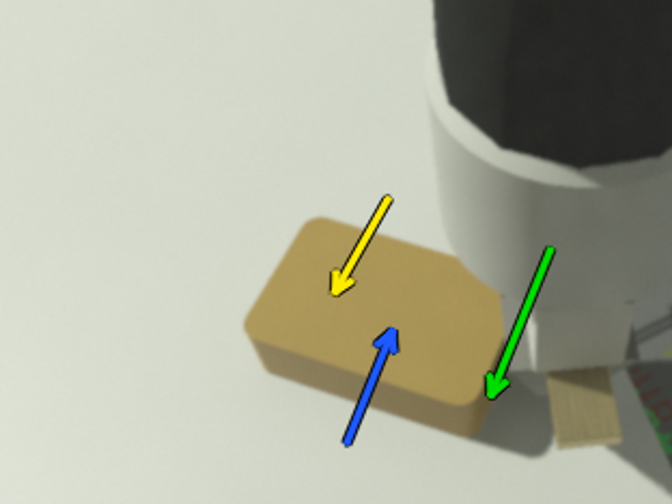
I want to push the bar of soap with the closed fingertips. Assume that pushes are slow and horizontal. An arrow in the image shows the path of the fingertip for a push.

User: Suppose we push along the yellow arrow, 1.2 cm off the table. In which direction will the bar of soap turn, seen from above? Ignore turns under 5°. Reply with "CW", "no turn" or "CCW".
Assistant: CCW
